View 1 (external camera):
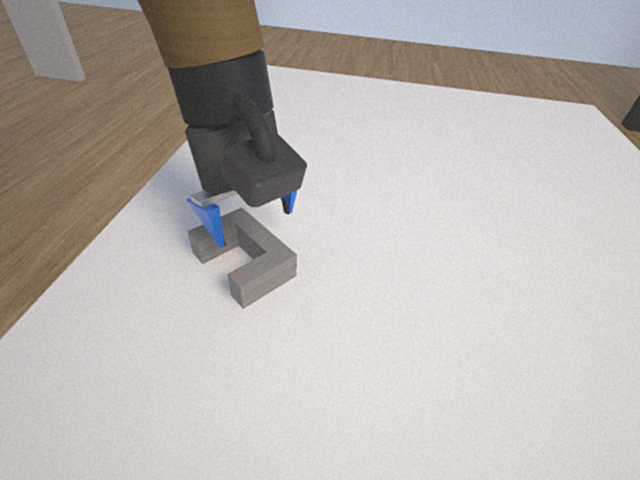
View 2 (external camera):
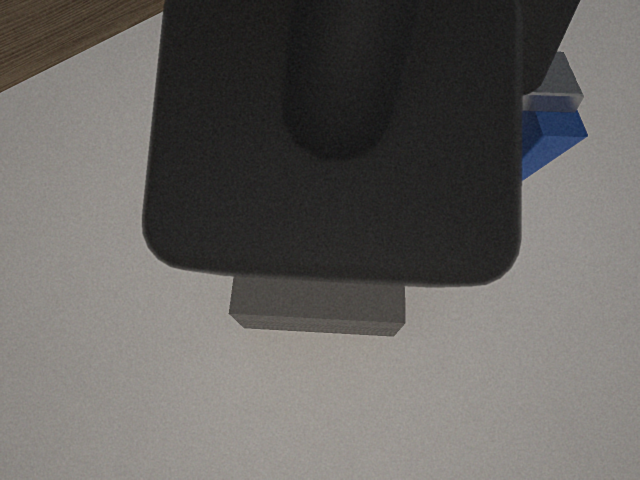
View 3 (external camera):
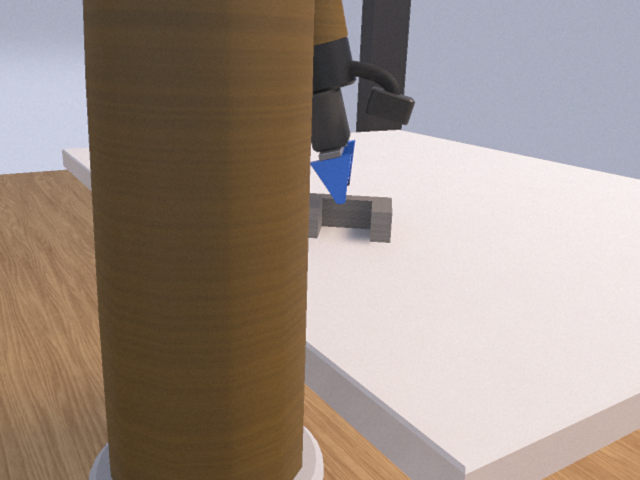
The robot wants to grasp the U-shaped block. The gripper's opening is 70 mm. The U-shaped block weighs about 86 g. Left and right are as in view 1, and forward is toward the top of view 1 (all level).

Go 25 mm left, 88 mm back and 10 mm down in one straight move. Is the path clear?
No
